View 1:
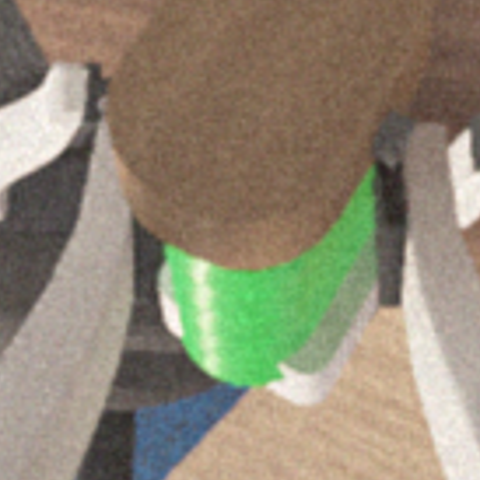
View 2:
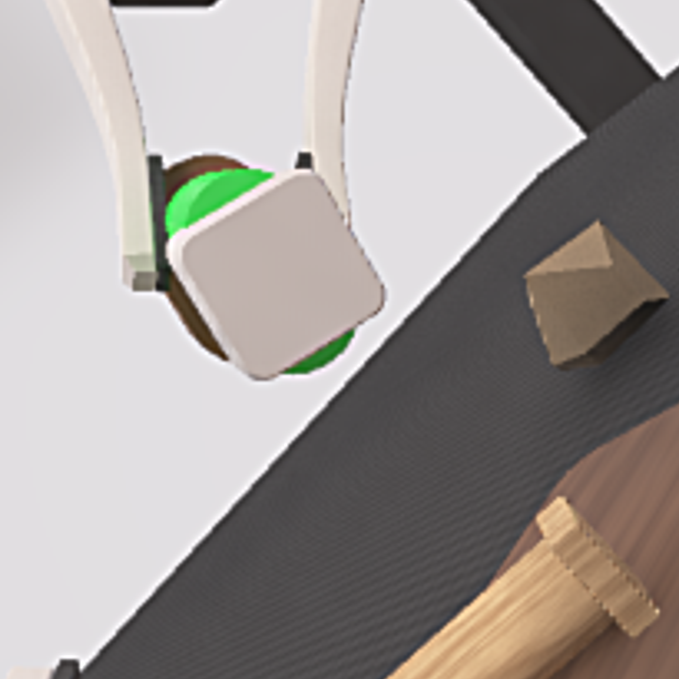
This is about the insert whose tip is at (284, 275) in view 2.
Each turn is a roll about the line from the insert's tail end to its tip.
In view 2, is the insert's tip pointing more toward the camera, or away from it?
toward
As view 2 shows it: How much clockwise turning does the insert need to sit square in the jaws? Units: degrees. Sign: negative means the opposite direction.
29
